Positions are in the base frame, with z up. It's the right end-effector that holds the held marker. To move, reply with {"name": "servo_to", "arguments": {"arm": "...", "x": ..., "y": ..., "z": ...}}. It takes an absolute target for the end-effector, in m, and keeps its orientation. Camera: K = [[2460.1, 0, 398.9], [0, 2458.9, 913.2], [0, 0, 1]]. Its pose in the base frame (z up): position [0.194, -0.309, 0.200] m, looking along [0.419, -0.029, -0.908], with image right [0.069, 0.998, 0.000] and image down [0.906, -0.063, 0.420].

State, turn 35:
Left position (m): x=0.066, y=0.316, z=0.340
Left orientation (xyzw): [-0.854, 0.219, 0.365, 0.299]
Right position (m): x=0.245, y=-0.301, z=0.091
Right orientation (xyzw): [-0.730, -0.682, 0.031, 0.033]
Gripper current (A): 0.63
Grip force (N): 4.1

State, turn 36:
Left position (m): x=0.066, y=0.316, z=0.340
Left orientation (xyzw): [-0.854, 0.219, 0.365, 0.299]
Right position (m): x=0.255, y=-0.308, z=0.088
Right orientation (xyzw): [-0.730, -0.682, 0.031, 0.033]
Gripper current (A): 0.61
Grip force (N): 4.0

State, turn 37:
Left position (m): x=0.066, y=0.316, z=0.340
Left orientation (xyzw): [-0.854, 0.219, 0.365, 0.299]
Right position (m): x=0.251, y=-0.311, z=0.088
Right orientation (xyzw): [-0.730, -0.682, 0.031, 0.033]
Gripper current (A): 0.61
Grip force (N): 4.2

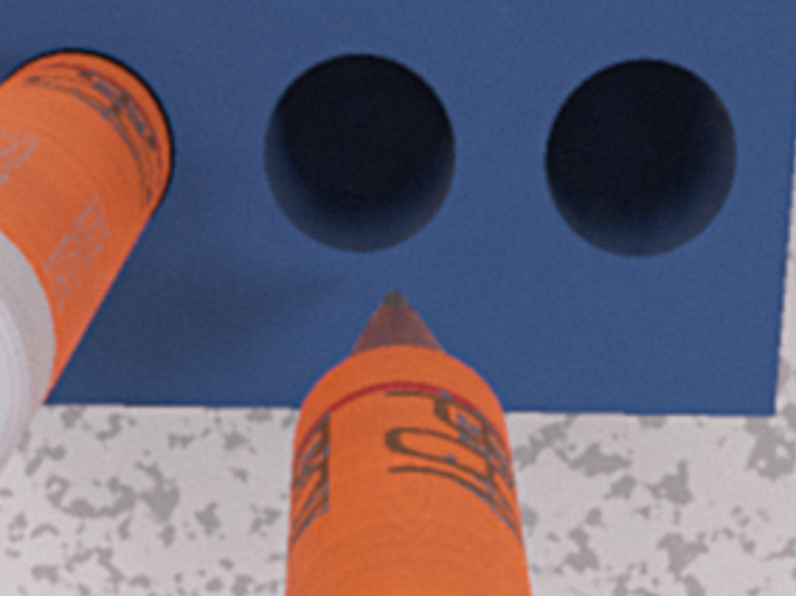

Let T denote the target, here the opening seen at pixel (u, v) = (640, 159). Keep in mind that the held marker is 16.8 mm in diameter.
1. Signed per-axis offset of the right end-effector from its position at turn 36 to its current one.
x=-0.004, y=-0.003, z=0.000
